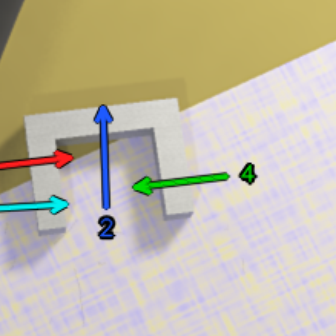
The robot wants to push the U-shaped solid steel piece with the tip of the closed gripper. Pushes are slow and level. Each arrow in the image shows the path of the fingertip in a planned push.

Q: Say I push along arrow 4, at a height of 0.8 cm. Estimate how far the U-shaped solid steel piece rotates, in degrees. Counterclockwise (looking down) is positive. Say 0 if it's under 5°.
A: -20

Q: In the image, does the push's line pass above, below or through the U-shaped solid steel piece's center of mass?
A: Below it

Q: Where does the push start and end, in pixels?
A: From [226, 176] to [136, 187]
